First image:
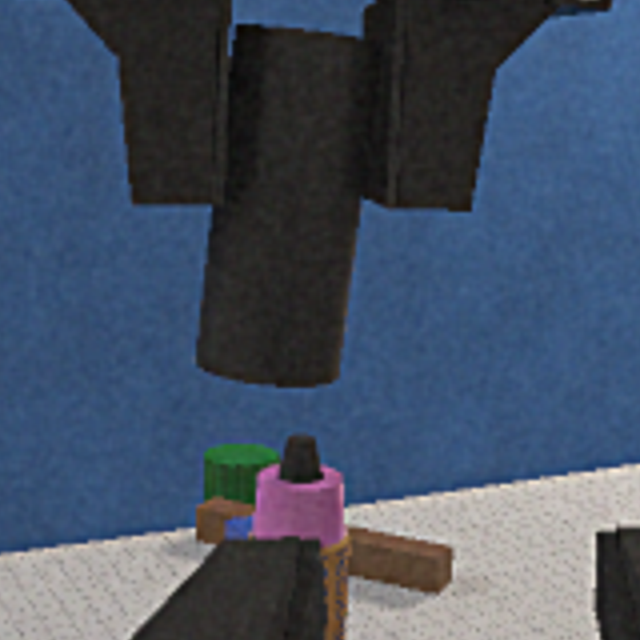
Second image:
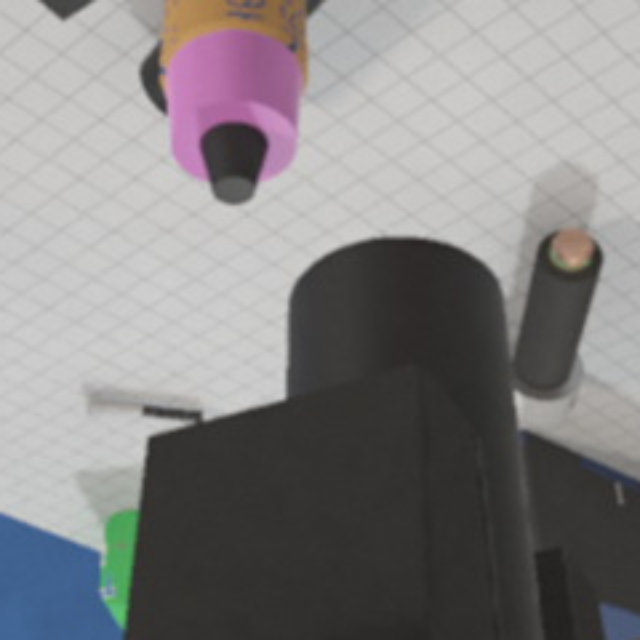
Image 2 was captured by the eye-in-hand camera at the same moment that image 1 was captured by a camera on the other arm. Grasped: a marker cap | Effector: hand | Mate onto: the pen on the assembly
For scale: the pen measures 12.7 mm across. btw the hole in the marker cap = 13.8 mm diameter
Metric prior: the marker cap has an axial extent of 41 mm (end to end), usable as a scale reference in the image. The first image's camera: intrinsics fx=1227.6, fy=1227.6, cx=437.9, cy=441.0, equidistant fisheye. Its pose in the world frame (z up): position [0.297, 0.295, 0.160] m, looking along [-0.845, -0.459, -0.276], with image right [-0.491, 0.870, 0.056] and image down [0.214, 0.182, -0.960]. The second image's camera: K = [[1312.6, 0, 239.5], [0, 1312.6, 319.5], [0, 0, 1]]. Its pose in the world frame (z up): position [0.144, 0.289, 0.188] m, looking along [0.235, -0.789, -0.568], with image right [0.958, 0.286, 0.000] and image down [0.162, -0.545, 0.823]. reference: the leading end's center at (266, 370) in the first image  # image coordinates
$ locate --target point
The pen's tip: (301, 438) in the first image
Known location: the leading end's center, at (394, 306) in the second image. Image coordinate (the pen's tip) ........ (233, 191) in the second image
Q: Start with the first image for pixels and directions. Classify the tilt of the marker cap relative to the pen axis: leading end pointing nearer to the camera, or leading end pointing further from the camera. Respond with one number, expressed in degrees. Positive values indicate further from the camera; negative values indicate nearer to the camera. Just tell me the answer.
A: -1

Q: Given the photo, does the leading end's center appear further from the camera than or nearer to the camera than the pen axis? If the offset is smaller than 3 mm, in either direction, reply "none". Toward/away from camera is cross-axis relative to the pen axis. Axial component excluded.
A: nearer

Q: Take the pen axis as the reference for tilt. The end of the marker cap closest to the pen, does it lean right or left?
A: It leans left.
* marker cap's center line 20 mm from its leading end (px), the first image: (286, 206)
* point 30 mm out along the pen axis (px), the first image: (308, 213)
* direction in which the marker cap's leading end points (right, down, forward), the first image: [-0.14, 0.96, 0.25]
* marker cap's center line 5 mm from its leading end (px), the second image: (397, 354)
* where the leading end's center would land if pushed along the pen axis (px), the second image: (385, 193)
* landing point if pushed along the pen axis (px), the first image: (264, 465)
